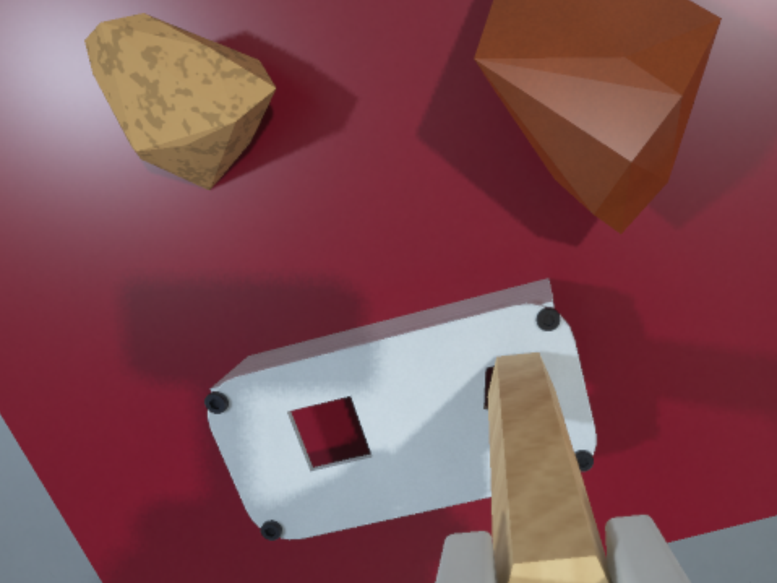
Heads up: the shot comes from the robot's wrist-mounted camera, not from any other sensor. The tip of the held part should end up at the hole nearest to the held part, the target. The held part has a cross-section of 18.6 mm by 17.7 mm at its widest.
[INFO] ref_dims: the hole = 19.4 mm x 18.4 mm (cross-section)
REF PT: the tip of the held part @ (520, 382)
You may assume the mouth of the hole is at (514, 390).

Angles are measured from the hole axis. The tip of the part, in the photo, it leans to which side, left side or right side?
left

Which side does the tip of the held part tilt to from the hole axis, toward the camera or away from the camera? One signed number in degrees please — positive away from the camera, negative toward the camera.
+1

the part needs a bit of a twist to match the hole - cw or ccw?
ccw

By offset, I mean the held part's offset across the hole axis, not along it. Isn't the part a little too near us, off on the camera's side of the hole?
Yes

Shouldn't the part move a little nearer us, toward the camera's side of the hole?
No
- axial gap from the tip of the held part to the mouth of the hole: 0.0018 m
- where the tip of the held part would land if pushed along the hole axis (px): (520, 380)
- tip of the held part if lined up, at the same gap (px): (514, 392)
